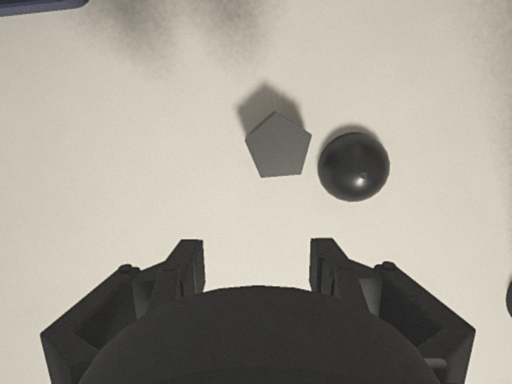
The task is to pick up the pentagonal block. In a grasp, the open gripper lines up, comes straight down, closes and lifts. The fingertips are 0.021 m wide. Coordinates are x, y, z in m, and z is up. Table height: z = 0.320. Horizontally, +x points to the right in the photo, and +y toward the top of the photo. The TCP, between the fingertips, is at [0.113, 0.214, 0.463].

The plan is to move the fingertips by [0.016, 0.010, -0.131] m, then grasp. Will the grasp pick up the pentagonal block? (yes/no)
yes
